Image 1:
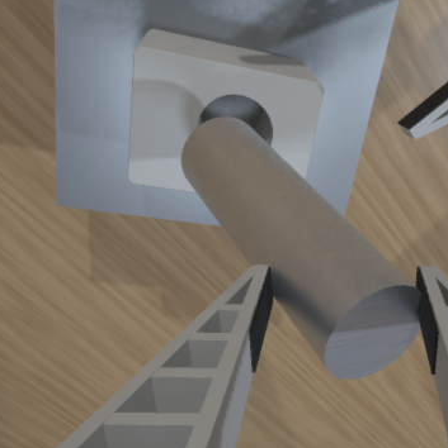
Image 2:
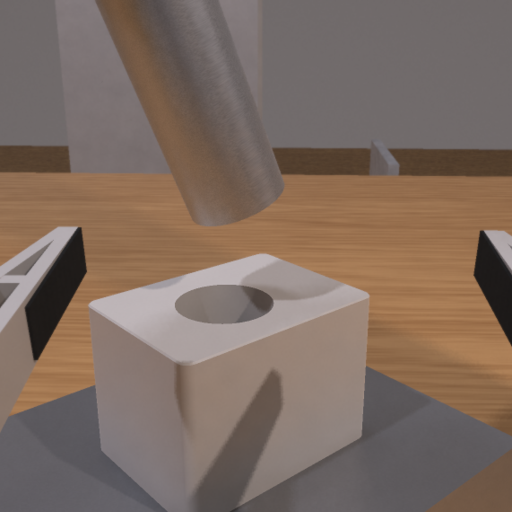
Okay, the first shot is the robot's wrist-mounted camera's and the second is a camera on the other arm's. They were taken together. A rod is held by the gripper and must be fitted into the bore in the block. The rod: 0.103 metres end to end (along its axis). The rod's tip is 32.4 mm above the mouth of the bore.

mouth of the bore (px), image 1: (235, 132)
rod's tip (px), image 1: (221, 156)
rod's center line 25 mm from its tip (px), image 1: (249, 188)
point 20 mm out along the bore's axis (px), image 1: (237, 147)
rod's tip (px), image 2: (237, 199)
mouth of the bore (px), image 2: (224, 303)
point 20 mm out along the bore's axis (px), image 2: (223, 242)
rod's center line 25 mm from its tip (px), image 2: (207, 125)
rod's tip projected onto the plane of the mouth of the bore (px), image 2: (238, 297)
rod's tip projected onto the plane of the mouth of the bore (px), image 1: (220, 132)

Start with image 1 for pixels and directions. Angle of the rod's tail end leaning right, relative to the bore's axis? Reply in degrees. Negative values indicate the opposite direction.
19

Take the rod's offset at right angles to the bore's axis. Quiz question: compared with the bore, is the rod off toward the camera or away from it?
Toward it

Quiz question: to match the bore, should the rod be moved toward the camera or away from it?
Away from it

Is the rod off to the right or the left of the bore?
It's off to the left.

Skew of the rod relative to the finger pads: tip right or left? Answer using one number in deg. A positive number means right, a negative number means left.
-31

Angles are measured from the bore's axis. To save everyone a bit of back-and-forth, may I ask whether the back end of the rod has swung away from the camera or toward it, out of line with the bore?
Away

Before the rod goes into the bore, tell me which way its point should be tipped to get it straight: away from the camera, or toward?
Away
